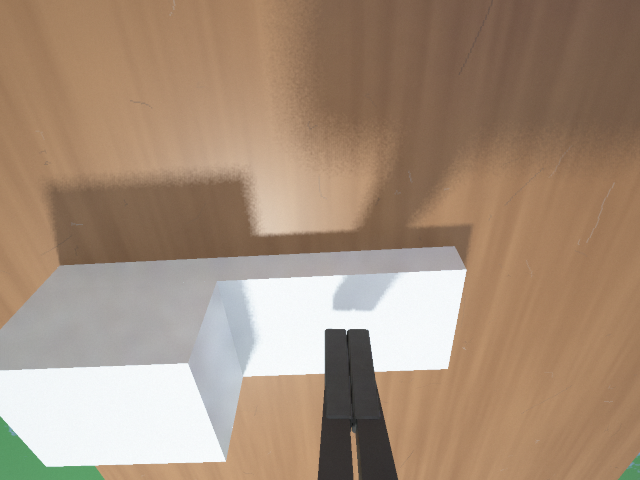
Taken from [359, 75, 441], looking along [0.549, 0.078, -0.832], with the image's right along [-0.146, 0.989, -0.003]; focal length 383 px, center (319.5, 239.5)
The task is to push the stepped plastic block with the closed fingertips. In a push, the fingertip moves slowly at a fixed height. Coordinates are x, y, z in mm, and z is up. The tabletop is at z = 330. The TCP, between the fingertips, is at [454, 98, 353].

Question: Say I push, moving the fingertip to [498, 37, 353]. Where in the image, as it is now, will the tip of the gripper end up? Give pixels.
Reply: [169, 398]

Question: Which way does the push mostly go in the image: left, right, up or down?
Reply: left

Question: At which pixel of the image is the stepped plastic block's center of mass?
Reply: [198, 346]

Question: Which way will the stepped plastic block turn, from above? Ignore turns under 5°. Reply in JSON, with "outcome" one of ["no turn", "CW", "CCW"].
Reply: {"outcome": "CW"}

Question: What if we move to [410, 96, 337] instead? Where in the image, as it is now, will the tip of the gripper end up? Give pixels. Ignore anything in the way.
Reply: [365, 196]

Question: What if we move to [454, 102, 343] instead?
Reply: [357, 317]
